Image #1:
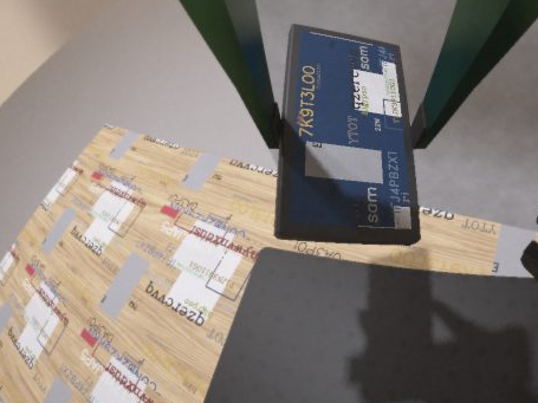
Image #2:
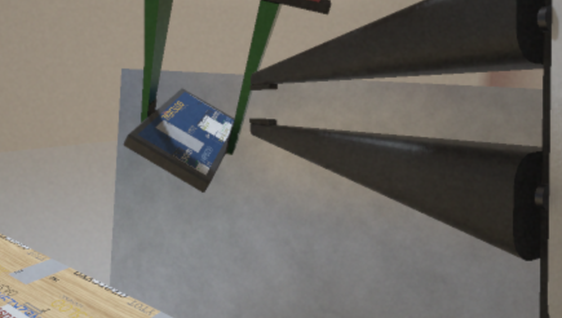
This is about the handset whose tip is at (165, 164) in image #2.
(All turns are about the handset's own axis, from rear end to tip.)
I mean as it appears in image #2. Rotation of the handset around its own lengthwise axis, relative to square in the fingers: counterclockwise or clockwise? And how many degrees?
Clockwise, 16°

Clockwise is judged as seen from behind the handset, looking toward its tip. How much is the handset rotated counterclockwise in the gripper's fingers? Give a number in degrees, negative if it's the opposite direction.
16
